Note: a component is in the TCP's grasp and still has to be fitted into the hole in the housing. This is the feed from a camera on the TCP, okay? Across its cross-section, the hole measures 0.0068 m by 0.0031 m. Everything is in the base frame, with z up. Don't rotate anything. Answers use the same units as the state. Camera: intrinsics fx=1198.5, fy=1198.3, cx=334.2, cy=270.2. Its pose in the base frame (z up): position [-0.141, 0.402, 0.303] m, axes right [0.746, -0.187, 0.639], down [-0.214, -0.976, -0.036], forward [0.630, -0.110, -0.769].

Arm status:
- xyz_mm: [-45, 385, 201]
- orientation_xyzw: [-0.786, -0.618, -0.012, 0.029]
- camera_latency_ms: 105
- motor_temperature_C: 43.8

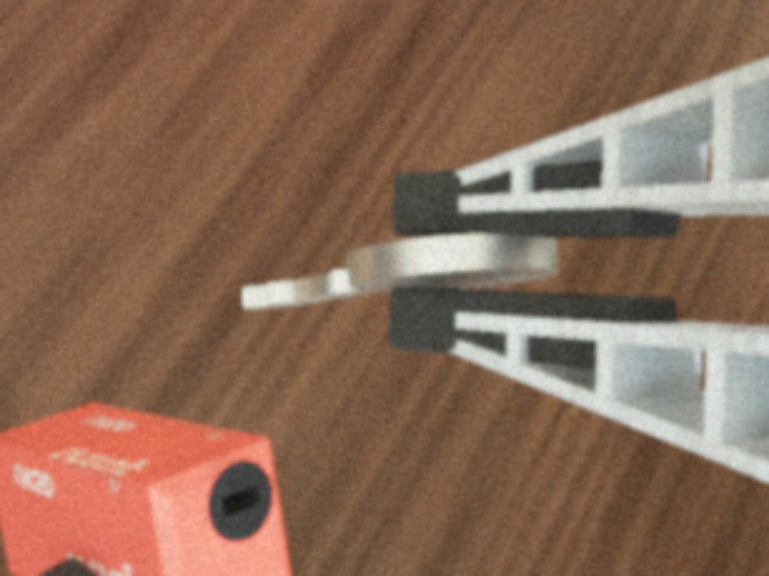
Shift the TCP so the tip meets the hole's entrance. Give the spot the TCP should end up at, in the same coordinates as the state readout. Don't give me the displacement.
[-44, 354, 188]

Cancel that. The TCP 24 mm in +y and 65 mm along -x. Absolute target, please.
[-110, 409, 201]
